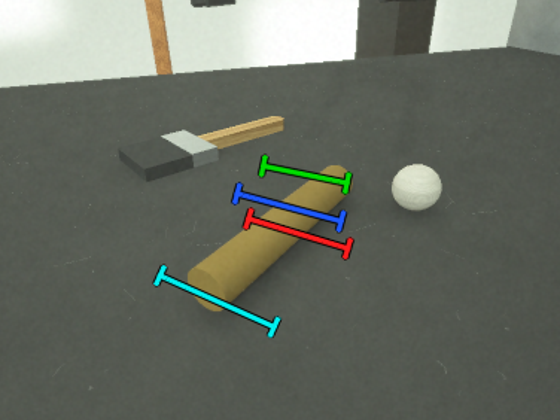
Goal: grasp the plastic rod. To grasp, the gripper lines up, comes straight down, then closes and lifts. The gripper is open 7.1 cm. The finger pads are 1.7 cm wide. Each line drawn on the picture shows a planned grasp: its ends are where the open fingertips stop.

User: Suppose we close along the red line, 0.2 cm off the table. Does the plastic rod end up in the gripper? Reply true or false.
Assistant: true
